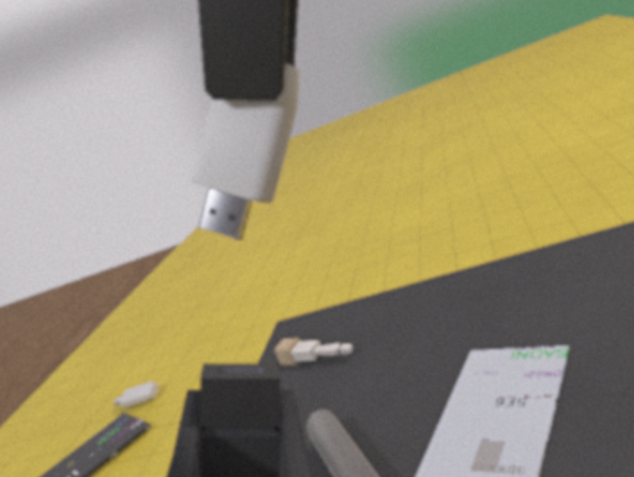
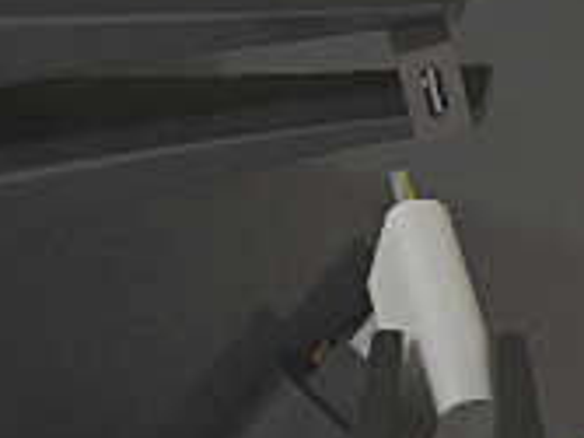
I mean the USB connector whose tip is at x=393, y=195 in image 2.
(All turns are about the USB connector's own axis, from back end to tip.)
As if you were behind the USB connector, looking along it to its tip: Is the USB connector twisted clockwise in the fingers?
yes
